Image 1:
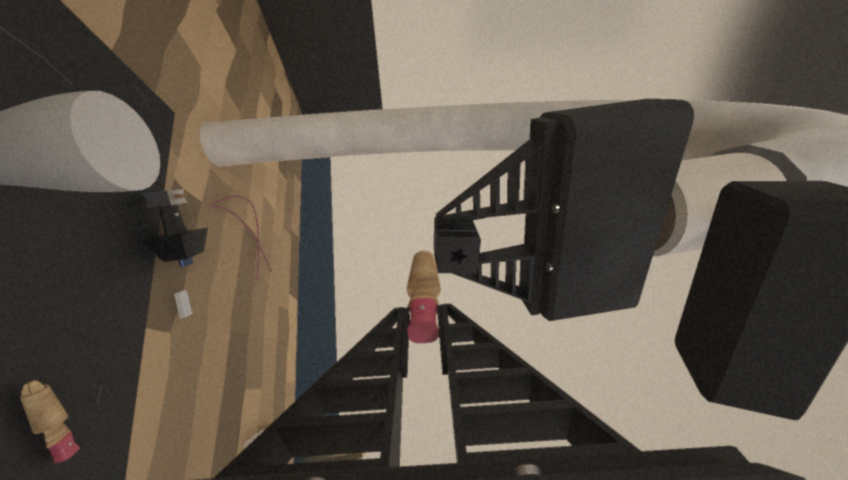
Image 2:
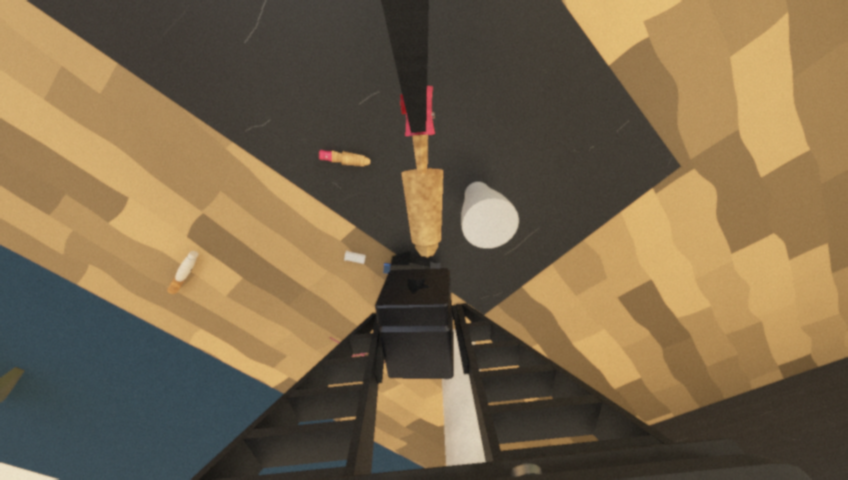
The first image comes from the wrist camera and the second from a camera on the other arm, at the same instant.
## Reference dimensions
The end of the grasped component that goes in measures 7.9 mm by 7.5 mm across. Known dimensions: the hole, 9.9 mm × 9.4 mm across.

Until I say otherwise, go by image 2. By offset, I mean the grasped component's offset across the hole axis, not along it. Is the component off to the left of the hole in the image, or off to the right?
It's off to the right.
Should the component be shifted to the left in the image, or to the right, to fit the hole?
It should be shifted to the left.
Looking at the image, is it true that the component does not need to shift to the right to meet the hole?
Yes
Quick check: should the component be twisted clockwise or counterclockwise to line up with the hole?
clockwise
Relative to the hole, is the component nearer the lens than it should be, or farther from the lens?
Farther
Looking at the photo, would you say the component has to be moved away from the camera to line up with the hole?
No
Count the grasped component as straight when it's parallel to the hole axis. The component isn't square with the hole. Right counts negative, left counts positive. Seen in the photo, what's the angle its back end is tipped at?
-2°
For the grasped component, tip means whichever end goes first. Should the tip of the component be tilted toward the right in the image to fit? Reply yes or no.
yes
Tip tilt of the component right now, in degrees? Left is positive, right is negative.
+2°
